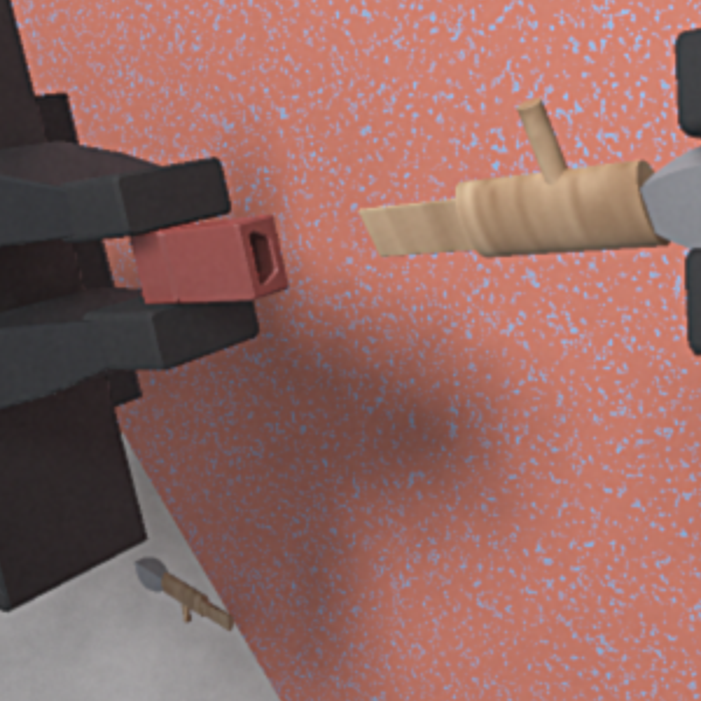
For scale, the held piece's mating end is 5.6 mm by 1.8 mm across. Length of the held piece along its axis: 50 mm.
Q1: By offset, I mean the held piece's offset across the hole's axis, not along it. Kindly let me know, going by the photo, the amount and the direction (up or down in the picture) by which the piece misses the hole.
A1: Up, 1.9 mm
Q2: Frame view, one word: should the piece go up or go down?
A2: down
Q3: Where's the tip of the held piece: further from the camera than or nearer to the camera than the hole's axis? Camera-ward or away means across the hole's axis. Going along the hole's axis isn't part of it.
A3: Nearer
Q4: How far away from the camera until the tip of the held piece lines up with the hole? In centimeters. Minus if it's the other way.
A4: 0.47
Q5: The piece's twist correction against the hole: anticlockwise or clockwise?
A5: The twist correction is clockwise.
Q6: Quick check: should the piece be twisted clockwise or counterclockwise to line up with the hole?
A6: clockwise
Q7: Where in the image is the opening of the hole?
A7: (264, 256)
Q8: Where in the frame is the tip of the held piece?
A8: (374, 229)
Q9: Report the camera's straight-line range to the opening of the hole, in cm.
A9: 12.3 cm
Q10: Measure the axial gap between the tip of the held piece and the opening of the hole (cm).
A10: 2.45 cm
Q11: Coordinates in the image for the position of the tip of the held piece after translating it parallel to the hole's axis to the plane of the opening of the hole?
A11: (228, 243)
